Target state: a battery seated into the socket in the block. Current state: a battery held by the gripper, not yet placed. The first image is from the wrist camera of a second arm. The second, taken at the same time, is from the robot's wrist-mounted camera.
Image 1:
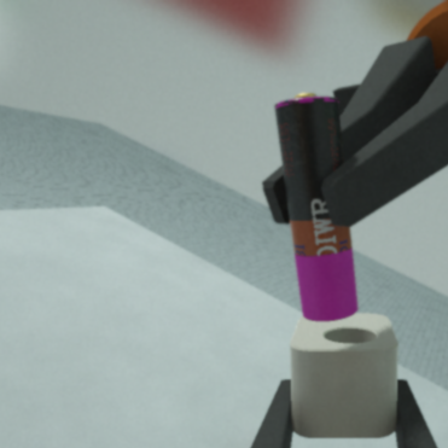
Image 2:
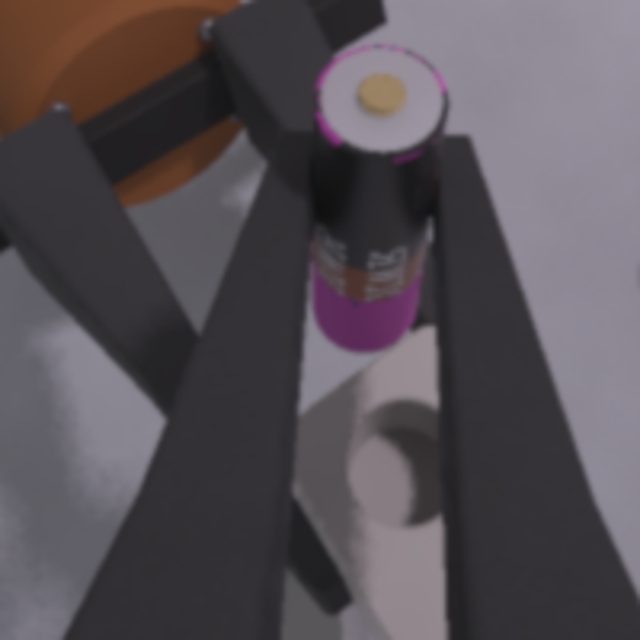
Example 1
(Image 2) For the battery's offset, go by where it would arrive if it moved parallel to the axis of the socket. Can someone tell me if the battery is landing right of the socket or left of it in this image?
It's landing left of it.
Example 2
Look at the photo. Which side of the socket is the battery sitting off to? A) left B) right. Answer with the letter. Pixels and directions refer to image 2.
A
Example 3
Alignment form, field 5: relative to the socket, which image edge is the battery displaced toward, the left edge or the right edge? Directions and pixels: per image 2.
Left edge
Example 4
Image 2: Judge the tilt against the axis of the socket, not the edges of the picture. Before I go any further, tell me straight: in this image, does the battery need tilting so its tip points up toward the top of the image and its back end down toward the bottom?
Yes
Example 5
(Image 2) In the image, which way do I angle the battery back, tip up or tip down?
Tip up
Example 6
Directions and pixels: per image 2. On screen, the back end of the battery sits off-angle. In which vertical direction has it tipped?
Up
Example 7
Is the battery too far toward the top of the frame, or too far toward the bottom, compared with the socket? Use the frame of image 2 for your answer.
Too far toward the top
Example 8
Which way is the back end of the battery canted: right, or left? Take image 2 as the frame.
It's canted right.
